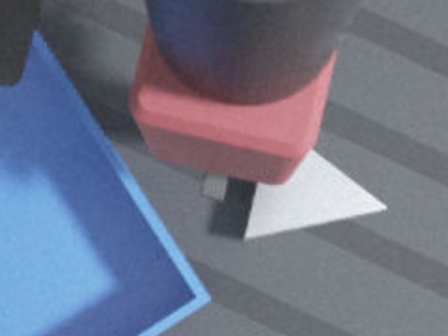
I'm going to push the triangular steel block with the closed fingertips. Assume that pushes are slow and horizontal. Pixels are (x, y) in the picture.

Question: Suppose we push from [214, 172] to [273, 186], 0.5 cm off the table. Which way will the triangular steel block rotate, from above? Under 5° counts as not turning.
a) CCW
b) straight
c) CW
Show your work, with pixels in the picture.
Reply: In the picture, it goes mostly right.
The center of mass is at [299, 191].
The push's line passes through the center of mass.
Pushing right, through the center of mass, slides it with almost no turn.
Answer: b
